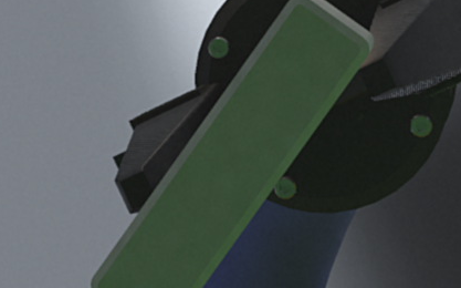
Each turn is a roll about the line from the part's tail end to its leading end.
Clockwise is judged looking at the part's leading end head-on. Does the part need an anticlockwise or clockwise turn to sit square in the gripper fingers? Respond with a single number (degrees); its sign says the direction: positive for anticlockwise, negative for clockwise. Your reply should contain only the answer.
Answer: -29
